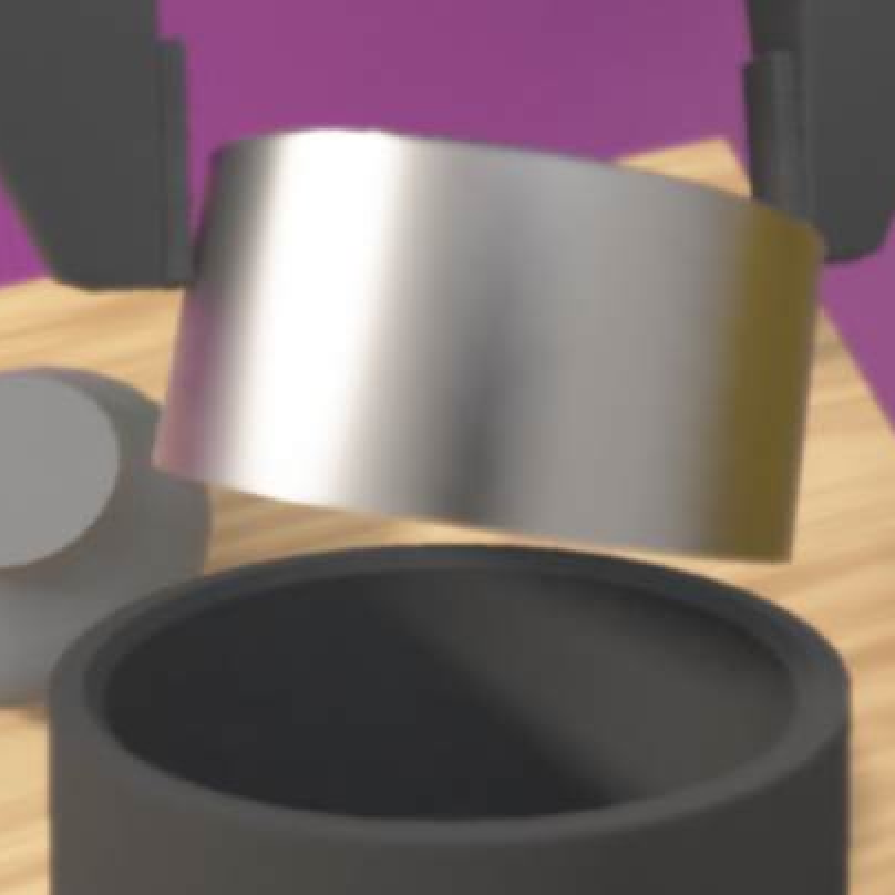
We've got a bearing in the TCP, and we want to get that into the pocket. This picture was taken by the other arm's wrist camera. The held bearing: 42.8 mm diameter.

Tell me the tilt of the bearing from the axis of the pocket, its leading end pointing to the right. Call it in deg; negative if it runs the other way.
-8
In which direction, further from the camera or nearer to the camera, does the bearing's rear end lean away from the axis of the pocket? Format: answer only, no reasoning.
further
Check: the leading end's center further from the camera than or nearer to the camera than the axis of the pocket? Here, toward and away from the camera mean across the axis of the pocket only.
further
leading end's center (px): x=470, y=509
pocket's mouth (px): x=451, y=652
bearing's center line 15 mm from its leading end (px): x=501, y=290
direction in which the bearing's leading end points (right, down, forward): [-0.15, 0.98, -0.17]
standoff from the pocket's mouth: 7.7 mm
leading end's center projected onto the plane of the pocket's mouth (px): x=470, y=621
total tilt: 14 deg
